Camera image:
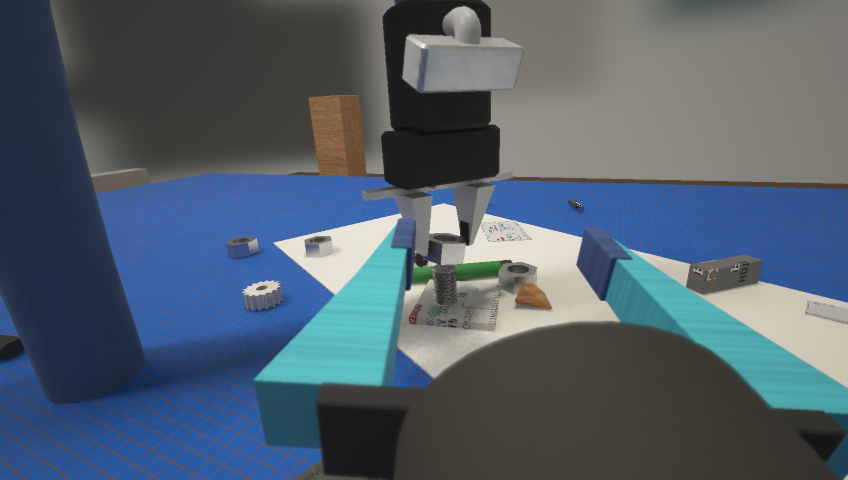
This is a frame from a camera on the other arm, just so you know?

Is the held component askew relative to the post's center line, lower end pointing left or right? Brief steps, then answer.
Lower end at [443, 258]
10 mm back along its center line: [444, 246]
If it were straight, that would be at [443, 246]
The difference has a component of 1.5 px right
At about 1.24 px/mm, that's 1.5 / 1.24 = 1.2 mm
Its tail end leans asin(1.2 / 10) = 7° that way, so its lower end points left
=> Left
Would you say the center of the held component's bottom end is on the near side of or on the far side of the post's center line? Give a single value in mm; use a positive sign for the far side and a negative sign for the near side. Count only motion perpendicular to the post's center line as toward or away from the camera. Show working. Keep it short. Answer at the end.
Lower end at [443, 258], post at [444, 267]
Gap along the axis ≈ 7.9 mm
Pushed straight on, it lands at [444, 267]
Its miss has a component of 0.0 px to the near side
Scale that way ≈ 0.48 px/mm
Offset = 0.0 / 0.48 = 0.0 mm
=> 0.0
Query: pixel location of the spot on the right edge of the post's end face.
[455, 266]
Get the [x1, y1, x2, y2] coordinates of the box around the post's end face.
[433, 263, 455, 271]
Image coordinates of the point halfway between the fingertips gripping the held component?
[445, 248]
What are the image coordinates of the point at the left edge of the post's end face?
[433, 267]
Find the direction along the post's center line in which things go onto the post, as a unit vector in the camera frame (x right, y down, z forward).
[0.05, 0.95, 0.32]
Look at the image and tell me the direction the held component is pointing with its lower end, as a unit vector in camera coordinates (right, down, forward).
[-0.07, 0.96, 0.26]
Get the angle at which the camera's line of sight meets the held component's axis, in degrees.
72°
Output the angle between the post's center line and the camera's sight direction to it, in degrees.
67°
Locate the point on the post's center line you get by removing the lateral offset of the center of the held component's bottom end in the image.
[443, 258]
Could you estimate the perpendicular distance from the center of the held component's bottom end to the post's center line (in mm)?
0.1 mm
